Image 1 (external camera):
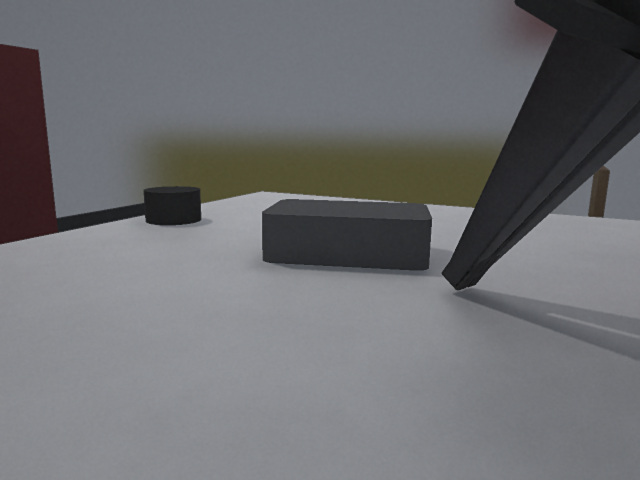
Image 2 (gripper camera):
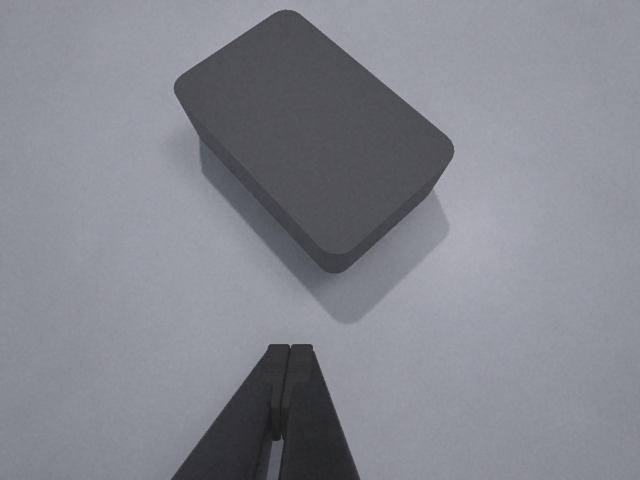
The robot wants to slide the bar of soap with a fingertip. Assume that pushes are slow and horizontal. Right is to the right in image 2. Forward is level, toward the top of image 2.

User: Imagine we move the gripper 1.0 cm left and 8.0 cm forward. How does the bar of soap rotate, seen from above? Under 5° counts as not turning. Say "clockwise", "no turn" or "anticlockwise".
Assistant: clockwise

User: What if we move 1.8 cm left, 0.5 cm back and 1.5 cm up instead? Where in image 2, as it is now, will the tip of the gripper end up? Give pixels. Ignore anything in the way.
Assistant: [217, 378]
